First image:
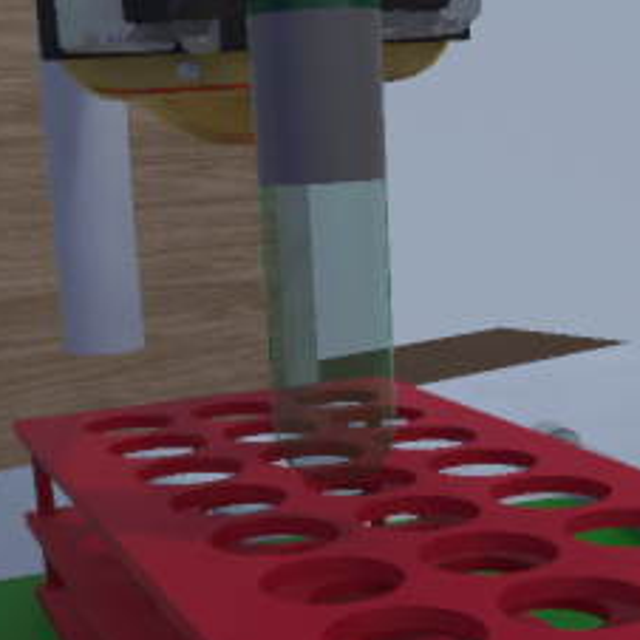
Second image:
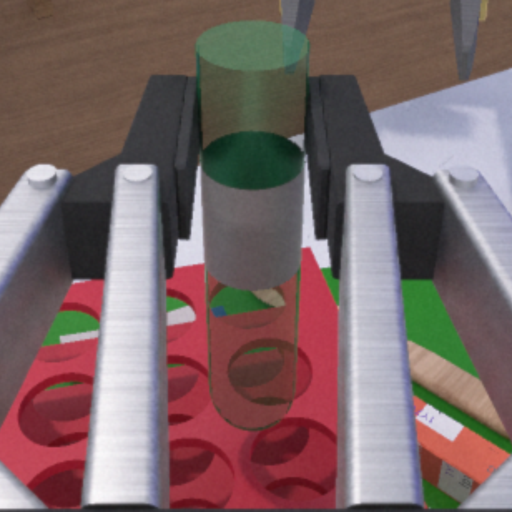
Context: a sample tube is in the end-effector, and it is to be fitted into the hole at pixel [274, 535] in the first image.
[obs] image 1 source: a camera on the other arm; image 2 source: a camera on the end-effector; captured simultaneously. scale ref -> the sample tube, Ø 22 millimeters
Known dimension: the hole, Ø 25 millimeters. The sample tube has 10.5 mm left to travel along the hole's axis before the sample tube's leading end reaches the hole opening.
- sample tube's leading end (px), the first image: (337, 482)
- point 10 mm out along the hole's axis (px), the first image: (271, 483)
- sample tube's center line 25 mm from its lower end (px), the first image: (330, 345)
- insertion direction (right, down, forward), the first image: [0.05, 0.95, 0.31]
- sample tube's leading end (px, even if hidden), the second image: (252, 413)
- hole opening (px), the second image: (297, 456)
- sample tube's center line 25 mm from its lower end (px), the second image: (252, 344)
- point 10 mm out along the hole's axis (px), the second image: (298, 431)
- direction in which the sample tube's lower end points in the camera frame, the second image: [0.00, 0.86, 0.51]
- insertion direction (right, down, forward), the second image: [0.00, 0.86, 0.51]
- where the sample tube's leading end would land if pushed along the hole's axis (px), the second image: (252, 439)
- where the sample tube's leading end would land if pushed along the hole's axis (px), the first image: (340, 537)

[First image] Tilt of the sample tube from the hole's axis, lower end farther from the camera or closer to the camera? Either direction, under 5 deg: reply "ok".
ok

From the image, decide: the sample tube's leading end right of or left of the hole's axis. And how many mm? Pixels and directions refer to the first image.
12 mm right

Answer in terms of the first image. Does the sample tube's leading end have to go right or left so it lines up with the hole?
left

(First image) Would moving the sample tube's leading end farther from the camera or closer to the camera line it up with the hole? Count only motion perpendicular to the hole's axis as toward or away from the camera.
farther

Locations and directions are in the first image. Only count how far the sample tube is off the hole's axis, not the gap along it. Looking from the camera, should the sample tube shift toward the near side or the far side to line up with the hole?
Far side
